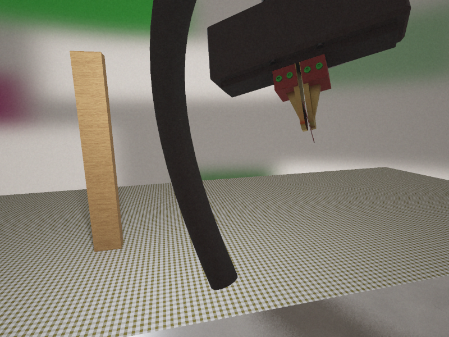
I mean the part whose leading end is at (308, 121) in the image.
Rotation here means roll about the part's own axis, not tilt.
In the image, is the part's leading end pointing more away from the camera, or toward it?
Toward

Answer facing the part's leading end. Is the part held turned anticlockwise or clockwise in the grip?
Anticlockwise
